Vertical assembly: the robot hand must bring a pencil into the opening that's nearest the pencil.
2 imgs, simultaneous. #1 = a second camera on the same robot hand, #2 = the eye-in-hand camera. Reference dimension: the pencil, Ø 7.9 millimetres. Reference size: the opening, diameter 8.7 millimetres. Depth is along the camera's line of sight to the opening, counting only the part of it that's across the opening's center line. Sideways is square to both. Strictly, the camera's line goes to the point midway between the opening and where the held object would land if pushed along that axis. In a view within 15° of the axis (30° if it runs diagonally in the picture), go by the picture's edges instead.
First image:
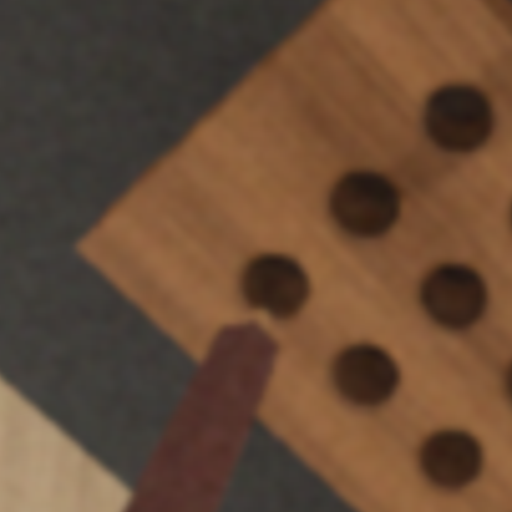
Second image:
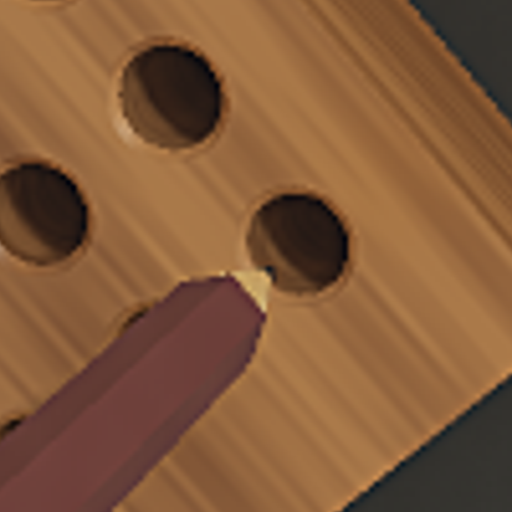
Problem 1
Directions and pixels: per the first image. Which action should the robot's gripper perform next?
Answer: It's lined up and straight, so guide it straight in.
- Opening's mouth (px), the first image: [275, 288]
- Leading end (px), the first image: [265, 309]
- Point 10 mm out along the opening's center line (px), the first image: [264, 311]
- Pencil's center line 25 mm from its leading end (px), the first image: [234, 376]
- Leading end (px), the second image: [269, 270]
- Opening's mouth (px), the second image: [295, 247]
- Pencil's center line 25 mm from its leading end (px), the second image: [184, 353]
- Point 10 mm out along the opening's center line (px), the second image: [265, 276]
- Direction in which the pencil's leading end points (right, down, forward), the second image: [0.11, -0.32, 0.94]
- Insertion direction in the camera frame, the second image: [0.11, -0.32, 0.94]
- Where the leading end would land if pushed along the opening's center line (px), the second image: [295, 245]
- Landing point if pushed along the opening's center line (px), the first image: [275, 289]
